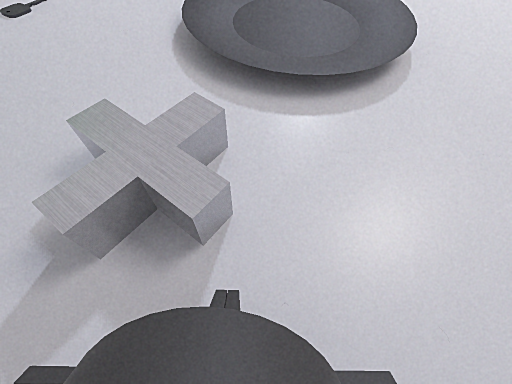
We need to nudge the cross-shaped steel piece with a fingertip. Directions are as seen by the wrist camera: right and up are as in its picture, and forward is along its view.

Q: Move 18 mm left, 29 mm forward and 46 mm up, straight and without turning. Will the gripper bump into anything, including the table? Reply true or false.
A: true

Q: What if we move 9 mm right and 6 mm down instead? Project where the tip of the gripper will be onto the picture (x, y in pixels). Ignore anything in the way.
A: (247, 314)
